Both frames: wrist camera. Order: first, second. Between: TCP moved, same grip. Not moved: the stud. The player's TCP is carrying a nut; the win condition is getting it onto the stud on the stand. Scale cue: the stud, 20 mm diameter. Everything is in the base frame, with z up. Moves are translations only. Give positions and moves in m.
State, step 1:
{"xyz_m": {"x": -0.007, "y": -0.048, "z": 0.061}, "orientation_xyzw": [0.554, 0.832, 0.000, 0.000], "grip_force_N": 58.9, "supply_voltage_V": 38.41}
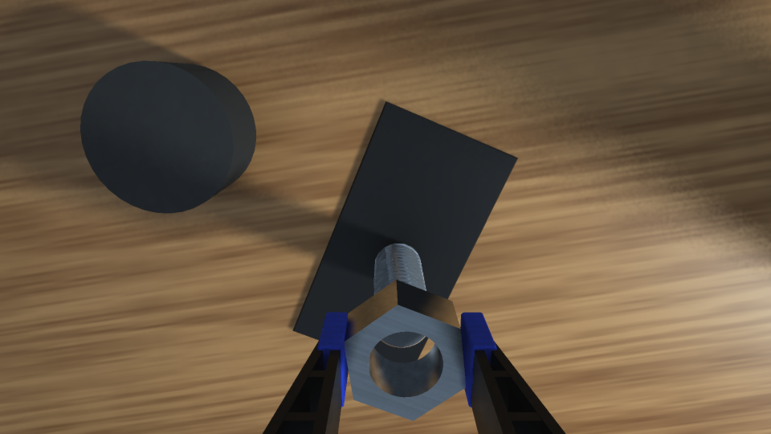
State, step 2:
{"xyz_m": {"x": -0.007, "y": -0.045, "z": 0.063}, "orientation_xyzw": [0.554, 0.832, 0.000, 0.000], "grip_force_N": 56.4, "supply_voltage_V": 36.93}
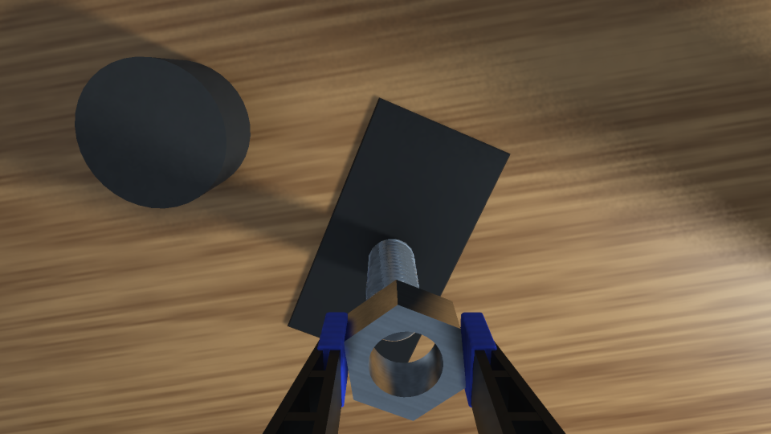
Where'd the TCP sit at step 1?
{"x": -0.007, "y": -0.048, "z": 0.061}
